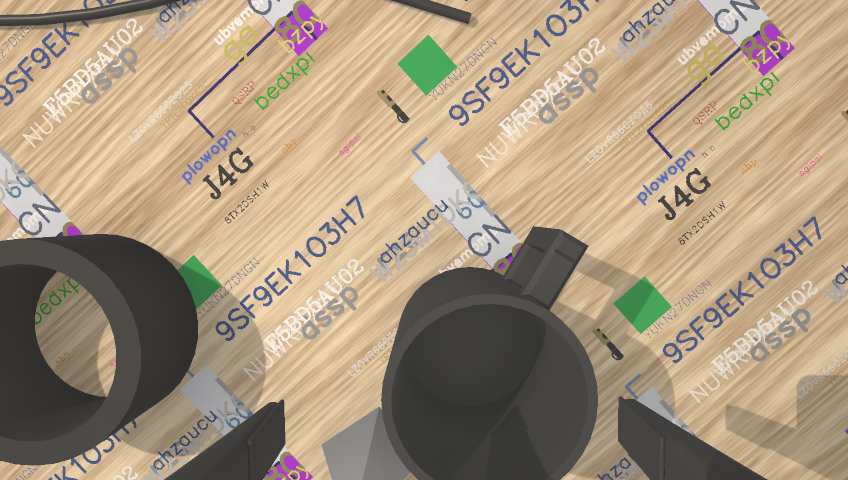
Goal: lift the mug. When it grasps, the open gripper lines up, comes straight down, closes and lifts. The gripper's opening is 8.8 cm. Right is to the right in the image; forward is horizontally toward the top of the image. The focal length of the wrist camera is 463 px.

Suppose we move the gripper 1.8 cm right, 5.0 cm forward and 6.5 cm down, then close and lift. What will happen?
It slips out as the fingers close.

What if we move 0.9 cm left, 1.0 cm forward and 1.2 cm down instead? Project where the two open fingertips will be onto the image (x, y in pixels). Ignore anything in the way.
[266, 370] and [569, 367]

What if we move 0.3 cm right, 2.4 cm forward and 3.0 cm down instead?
[322, 309] and [592, 305]

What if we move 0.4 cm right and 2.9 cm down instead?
[323, 382] and [592, 379]

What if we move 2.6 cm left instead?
[188, 421] and [519, 418]
